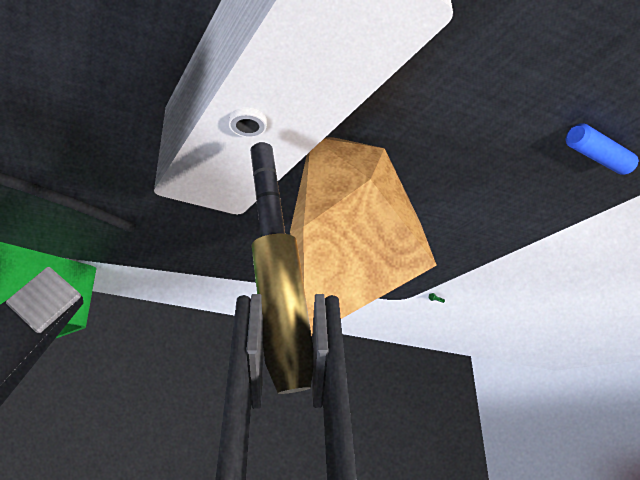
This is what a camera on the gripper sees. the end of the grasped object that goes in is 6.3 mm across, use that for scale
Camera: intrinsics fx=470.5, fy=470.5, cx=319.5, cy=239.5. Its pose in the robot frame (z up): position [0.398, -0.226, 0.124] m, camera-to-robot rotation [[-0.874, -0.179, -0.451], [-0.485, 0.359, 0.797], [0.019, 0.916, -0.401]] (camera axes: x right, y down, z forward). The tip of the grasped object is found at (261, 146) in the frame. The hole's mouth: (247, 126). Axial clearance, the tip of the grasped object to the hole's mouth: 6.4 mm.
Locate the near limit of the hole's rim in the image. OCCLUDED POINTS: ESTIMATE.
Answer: (247, 118)
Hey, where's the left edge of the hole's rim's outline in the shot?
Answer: (235, 125)
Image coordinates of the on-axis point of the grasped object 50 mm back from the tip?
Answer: (284, 319)
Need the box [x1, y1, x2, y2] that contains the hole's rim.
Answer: [235, 118, 259, 133]
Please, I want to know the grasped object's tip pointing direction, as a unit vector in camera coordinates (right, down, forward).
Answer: [-0.16, -0.91, 0.39]
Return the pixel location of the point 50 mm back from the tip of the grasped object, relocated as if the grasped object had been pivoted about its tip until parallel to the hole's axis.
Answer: (254, 321)
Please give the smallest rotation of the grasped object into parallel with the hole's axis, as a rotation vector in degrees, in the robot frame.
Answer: [-4, 7, 0]
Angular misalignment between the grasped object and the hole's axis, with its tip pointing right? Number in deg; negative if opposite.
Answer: -8.1
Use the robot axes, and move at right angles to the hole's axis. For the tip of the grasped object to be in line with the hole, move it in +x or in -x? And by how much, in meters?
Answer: +x, 0.0039 m
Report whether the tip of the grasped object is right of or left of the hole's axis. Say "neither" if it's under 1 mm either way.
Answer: Right
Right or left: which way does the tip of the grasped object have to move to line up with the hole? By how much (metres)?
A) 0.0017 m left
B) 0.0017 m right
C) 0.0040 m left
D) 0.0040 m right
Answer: C
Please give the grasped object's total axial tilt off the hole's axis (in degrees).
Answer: 8.2°
